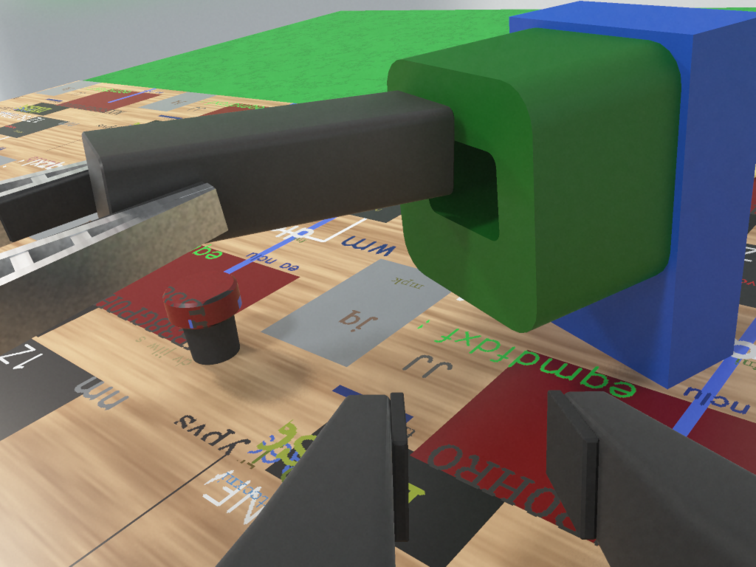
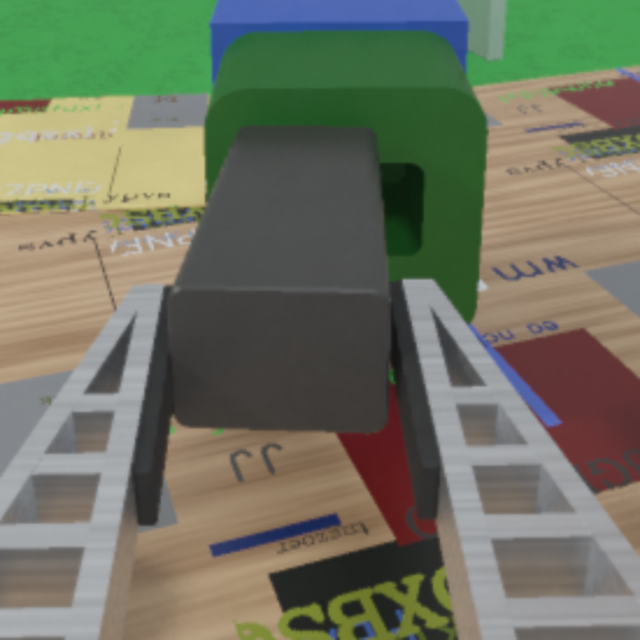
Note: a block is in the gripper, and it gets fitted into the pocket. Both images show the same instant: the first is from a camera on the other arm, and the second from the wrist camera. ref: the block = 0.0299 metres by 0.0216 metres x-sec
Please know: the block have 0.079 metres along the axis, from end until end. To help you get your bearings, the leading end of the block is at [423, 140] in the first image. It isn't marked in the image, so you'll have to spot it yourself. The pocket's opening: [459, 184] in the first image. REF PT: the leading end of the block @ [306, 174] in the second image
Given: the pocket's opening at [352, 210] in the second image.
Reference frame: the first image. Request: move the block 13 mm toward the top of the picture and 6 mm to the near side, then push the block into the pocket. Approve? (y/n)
No. That move goes the wrong way. Tilt the block's back end 6° toward the bottom of the picture, pivoting on its tip. Shift the block 13 mm toward the bottom of the picture and 6 mm to the near side. Then push it straight in.
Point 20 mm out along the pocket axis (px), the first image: [391, 207]
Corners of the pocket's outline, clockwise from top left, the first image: [422, 129], [495, 154], [499, 244], [429, 210]
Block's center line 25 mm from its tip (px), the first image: [333, 155]
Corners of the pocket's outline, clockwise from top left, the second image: [281, 163], [425, 163], [421, 256], [282, 256]
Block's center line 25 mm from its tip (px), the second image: [299, 216]
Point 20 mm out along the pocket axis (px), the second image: [357, 255]
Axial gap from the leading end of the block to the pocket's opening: 3 mm
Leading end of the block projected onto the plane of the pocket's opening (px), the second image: [306, 168]
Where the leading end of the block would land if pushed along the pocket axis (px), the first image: [434, 137]

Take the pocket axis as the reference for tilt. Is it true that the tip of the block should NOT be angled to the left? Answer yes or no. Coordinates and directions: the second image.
no
